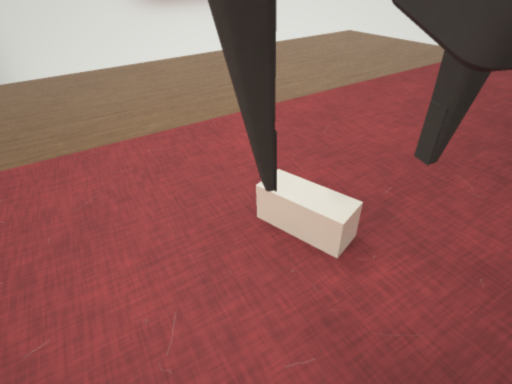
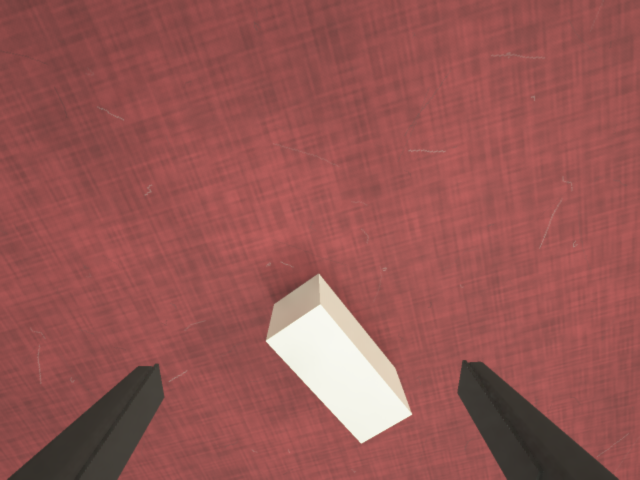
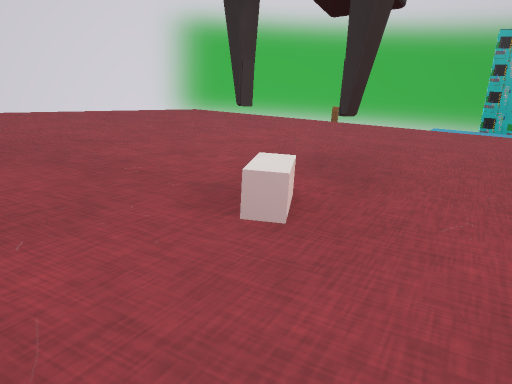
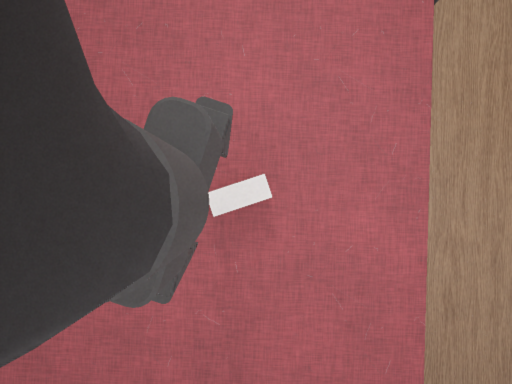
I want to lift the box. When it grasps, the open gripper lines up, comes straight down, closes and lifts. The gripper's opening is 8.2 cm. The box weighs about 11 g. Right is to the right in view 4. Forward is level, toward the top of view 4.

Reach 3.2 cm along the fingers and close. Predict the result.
It slips out as the fingers close.

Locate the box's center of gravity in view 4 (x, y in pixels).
[239, 195]
